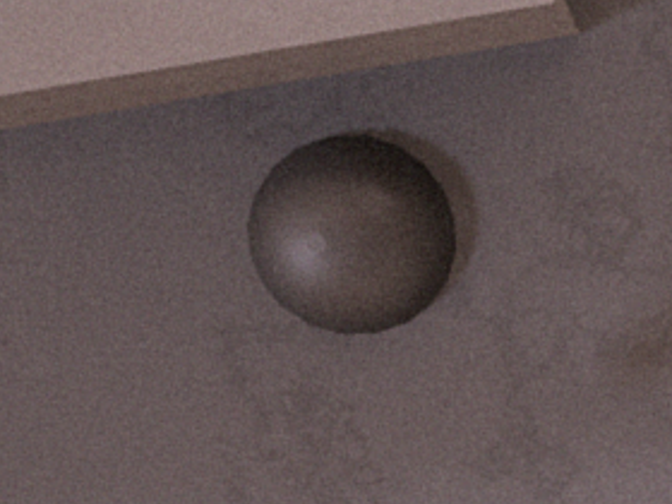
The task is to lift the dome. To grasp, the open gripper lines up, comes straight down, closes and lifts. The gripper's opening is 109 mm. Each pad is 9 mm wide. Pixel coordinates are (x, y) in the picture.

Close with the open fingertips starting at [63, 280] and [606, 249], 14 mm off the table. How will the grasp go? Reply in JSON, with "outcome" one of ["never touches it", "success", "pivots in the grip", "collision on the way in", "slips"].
{"outcome": "slips"}
